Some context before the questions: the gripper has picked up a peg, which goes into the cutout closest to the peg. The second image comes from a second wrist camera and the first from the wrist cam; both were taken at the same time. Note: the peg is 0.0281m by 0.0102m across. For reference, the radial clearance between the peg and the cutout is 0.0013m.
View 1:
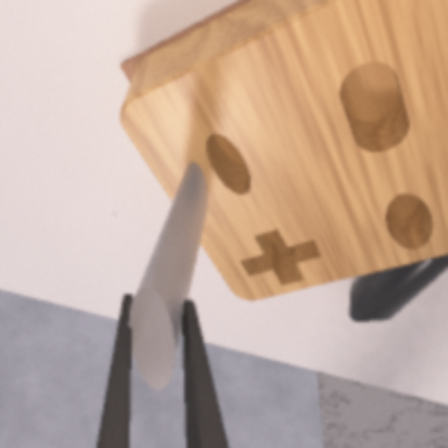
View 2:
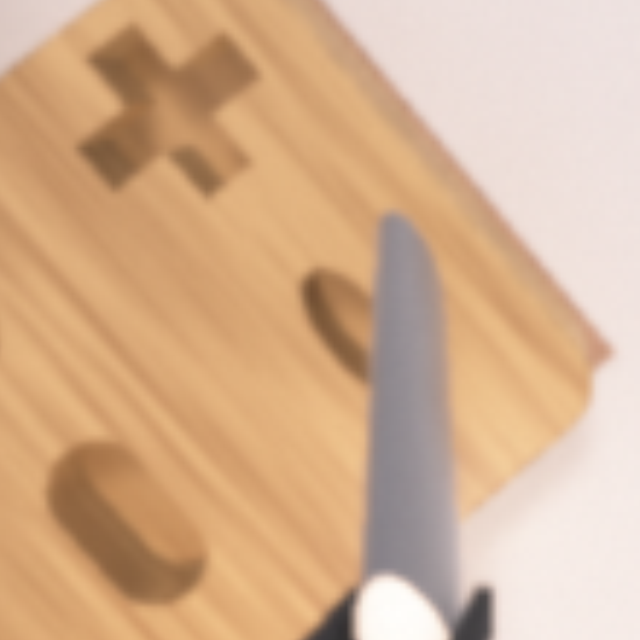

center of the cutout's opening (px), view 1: (229, 165)
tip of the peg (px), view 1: (194, 196)
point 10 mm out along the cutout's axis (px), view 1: (228, 181)
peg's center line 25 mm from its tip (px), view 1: (187, 220)
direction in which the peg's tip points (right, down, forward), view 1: [0.16, -0.46, 0.87]
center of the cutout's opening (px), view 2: (359, 333)
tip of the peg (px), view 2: (411, 276)
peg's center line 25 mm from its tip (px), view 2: (412, 346)
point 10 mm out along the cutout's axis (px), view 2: (352, 345)
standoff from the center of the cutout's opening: 7.9 mm
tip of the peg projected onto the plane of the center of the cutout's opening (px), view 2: (414, 269)
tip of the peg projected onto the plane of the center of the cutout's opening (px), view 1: (196, 184)

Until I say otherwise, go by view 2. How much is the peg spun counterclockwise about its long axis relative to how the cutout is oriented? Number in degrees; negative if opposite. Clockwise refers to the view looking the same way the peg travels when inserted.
-21.9

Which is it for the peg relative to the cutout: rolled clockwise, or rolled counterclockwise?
clockwise

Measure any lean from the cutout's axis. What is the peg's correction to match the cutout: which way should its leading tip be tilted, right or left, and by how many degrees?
Right, 4.6 degrees

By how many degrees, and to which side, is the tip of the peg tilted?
4.6° to the left

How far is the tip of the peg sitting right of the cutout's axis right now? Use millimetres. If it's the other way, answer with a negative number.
10.4

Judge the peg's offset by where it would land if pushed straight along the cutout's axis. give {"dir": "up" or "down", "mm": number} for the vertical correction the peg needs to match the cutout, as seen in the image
{"dir": "down", "mm": 12.0}

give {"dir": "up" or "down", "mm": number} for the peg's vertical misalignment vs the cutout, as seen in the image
{"dir": "up", "mm": 12.0}

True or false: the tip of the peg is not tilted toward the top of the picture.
False

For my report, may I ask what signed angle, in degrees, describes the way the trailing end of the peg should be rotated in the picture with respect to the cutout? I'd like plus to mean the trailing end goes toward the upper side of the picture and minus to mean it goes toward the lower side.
+18.0°

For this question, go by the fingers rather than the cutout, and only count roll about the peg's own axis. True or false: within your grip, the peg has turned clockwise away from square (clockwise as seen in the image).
False
